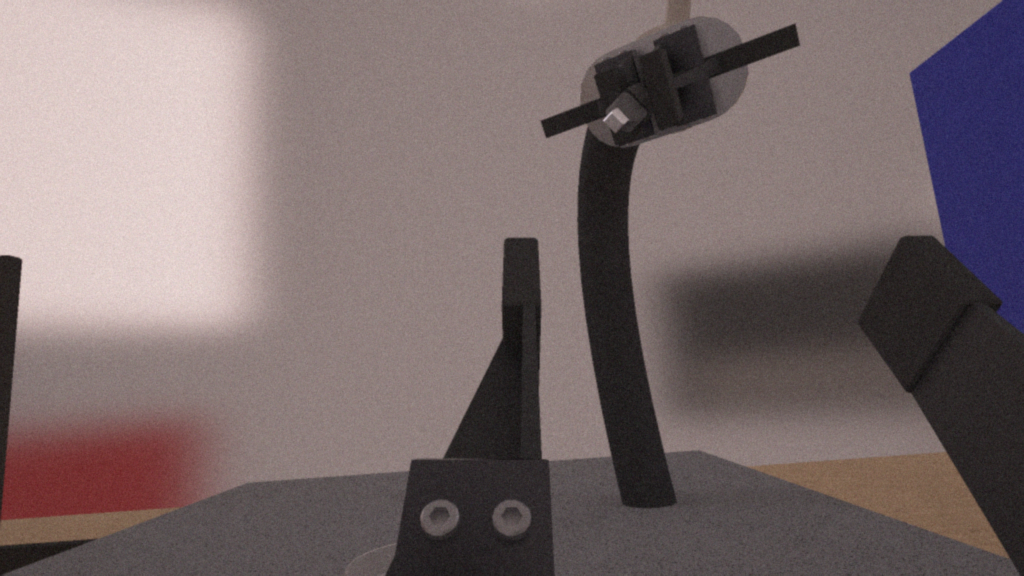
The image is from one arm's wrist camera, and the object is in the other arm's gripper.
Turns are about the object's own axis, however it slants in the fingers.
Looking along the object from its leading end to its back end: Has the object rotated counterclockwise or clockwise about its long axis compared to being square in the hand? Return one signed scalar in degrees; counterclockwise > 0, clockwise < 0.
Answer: 27
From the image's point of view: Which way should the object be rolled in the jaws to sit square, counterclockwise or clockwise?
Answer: Clockwise
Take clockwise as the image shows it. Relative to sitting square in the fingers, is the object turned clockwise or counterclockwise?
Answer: Counterclockwise
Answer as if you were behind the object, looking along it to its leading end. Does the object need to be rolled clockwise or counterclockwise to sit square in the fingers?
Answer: Counterclockwise
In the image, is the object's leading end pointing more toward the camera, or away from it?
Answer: Toward
